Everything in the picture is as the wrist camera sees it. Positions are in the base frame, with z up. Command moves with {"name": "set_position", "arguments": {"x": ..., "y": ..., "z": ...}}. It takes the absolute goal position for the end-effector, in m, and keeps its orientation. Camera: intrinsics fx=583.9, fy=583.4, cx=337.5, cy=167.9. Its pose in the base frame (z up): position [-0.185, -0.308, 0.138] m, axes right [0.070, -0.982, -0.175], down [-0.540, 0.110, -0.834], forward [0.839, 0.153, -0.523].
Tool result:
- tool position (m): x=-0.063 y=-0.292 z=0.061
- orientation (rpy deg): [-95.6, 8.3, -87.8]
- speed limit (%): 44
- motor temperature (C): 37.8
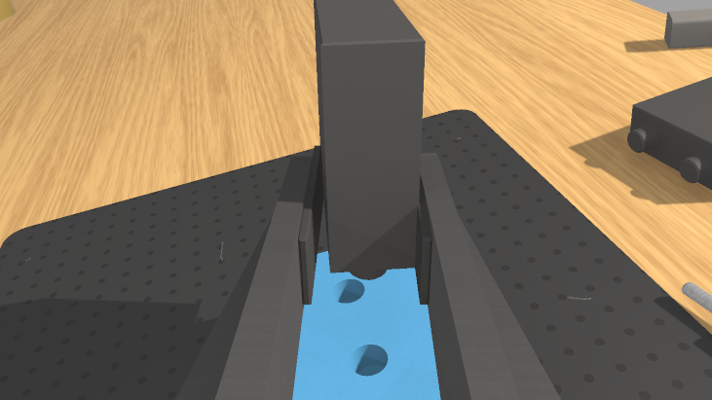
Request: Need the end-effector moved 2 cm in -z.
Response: {"name": "set_position", "arguments": {"x": -0.063, "y": -0.292, "z": 0.041}}
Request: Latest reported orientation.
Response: [-95.6, 8.3, -87.8]
